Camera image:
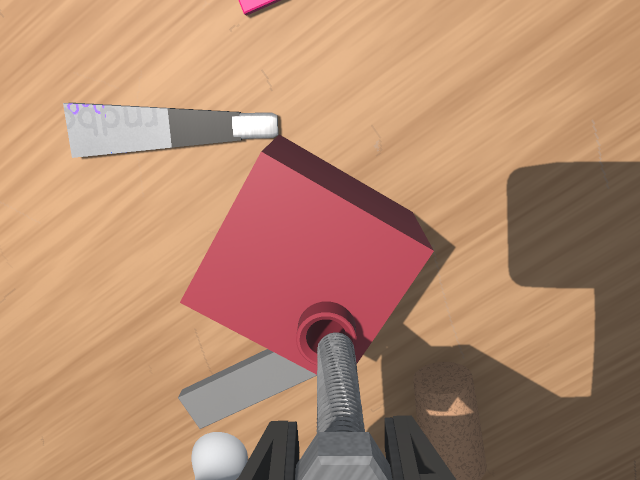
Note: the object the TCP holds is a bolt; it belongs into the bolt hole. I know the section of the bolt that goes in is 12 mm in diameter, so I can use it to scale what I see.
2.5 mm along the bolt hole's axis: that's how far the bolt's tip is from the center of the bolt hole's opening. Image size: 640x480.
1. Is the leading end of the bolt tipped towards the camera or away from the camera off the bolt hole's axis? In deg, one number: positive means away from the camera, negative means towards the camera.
+2
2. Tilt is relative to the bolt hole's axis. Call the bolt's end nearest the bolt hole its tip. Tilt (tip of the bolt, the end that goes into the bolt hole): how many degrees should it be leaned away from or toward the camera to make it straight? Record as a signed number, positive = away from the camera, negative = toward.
-2°
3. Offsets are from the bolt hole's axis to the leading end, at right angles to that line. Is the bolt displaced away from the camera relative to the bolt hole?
Yes
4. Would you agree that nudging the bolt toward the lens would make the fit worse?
No
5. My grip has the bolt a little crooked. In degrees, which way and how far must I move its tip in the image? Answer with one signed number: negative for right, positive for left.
-2°
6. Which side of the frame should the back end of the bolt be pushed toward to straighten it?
Left
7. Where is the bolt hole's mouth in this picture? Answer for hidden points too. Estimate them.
(326, 340)
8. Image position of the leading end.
(335, 348)
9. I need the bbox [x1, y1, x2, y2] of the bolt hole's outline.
[305, 322, 346, 358]
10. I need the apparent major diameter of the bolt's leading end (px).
36 px
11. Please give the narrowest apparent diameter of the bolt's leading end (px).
32 px
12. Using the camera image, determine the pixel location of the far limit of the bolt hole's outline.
(325, 358)
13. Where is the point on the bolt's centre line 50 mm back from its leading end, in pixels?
(341, 447)
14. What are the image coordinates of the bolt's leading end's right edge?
(353, 348)
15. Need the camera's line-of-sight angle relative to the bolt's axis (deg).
27°
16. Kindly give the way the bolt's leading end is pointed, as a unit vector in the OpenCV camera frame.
[0.00, -0.26, 0.97]
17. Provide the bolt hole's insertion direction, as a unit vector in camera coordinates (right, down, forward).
[0.04, -0.29, 0.96]
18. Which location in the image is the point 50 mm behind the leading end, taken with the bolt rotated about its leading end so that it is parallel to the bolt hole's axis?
(334, 454)
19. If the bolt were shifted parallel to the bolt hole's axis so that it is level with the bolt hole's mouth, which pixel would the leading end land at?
(335, 344)
